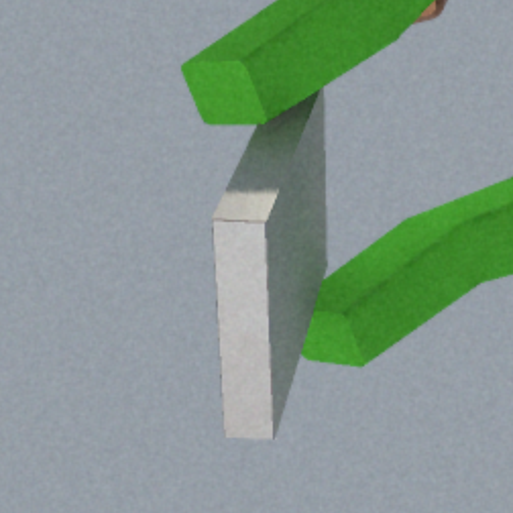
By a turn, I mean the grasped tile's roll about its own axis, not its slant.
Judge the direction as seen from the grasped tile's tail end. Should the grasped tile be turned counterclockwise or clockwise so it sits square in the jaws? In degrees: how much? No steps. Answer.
Clockwise, 19°
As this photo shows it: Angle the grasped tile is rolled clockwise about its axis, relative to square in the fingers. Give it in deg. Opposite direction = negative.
19
